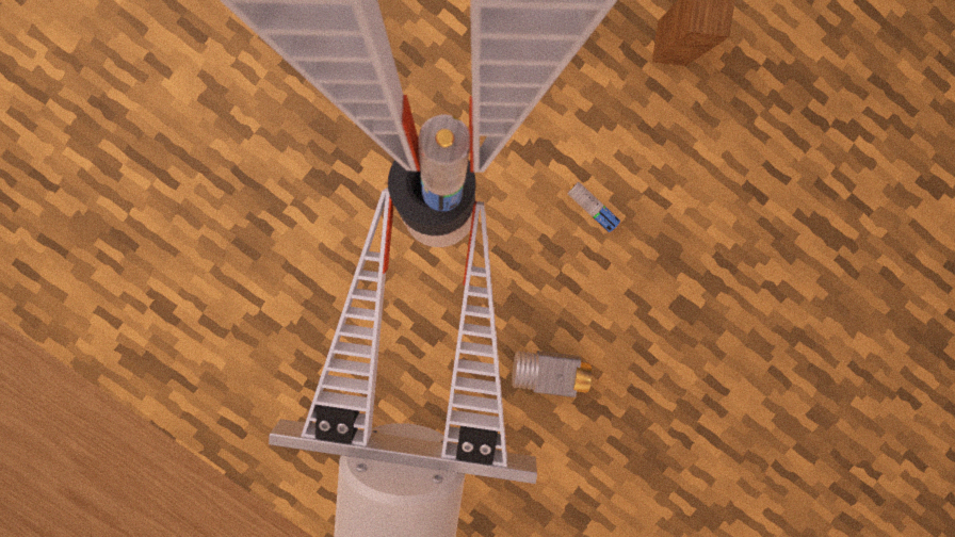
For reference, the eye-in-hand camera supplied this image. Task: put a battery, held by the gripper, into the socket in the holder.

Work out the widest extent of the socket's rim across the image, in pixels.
42 px
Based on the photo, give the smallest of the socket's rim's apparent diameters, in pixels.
41 px
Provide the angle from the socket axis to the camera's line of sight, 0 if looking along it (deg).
17°
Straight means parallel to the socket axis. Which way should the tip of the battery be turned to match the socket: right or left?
Right
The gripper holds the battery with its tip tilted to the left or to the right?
The tip is tilted to the left.
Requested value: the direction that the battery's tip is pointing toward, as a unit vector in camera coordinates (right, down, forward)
[-0.08, 0.16, 0.98]
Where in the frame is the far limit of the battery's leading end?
(438, 173)
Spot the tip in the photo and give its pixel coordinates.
(442, 192)
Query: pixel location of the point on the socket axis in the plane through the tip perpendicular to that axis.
(430, 176)
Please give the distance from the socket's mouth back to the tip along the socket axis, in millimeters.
7 mm
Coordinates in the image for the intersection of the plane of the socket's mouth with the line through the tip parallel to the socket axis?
(443, 197)
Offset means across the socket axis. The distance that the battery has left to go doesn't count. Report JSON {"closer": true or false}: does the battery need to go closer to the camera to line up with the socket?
{"closer": false}
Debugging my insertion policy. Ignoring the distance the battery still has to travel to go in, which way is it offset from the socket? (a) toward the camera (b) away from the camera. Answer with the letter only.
a
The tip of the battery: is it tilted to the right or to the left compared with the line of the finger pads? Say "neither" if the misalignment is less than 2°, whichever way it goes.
Left
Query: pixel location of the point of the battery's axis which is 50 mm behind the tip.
(444, 139)
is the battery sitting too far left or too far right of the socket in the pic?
too far right
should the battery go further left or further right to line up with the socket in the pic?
further left
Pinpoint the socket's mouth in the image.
(431, 182)
